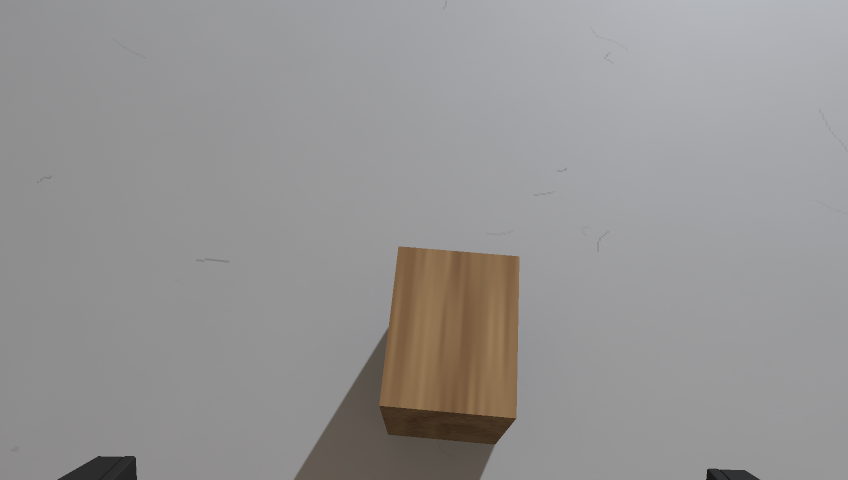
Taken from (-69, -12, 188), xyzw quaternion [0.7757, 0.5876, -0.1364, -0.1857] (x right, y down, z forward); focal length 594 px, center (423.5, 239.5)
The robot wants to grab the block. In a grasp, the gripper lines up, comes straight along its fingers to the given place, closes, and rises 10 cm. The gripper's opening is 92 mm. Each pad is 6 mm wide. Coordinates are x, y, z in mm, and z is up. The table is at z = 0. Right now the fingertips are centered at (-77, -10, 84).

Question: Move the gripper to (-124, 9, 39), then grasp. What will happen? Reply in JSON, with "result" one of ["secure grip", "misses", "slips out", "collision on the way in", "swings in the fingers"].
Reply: {"result": "secure grip"}

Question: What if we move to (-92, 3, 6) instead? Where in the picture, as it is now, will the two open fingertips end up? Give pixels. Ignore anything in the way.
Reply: (290, 434) and (604, 441)

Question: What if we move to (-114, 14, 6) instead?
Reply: (314, 353) and (609, 360)
